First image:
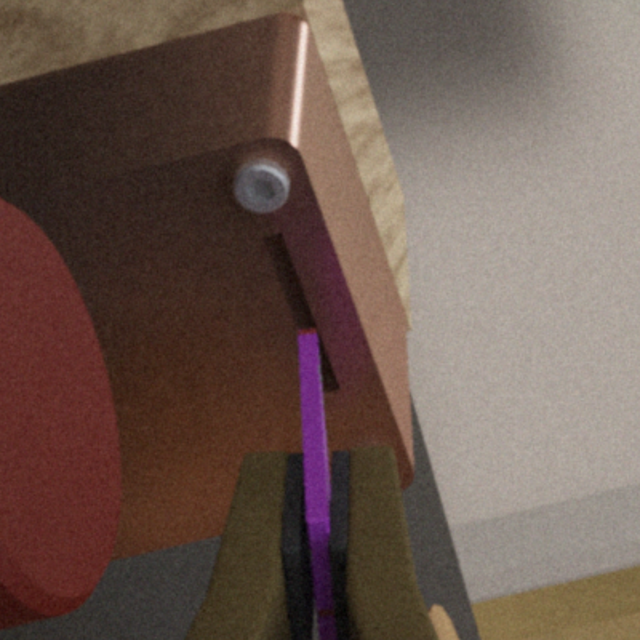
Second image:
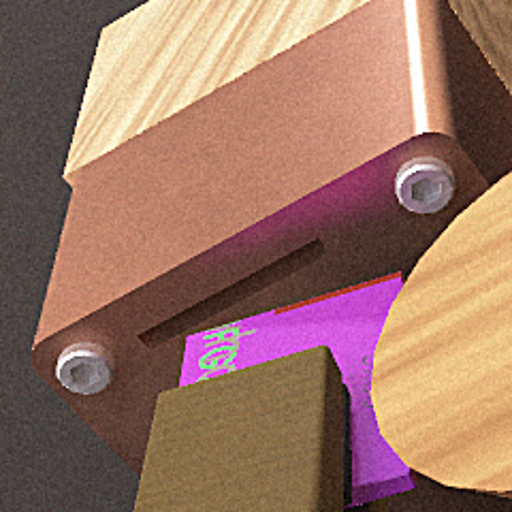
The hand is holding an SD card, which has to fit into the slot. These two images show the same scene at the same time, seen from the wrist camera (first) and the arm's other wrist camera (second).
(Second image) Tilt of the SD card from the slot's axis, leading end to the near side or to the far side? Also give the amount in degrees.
far side, 3.3 degrees

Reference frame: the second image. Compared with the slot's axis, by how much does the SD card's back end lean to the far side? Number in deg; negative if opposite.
-3.3
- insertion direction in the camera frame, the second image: [-0.06, -0.51, 0.86]
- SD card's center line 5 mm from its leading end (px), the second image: (295, 338)
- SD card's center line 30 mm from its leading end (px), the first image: (325, 593)
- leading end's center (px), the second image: (297, 310)
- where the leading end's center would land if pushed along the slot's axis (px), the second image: (298, 266)

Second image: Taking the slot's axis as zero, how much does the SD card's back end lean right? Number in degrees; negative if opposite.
-1.0
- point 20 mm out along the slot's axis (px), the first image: (297, 420)
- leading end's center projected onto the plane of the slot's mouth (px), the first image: (316, 369)
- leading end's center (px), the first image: (314, 408)
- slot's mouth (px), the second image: (232, 295)
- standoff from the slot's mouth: 7.8 mm

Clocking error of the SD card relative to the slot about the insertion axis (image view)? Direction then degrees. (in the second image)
CW 13.0 deg

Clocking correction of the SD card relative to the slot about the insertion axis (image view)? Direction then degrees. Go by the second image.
CCW 13.0 deg
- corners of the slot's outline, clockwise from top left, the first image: (261, 237), (281, 232), (340, 389), (322, 394)

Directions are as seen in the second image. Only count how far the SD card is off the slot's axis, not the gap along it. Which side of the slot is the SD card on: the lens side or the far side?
the lens side

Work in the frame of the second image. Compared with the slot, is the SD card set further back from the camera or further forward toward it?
Further forward
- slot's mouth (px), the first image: (302, 316)
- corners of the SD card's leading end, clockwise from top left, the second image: (187, 335), (401, 270), (407, 285), (195, 350)
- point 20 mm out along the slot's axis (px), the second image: (221, 416)

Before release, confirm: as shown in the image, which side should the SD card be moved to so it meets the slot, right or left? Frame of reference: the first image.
Left
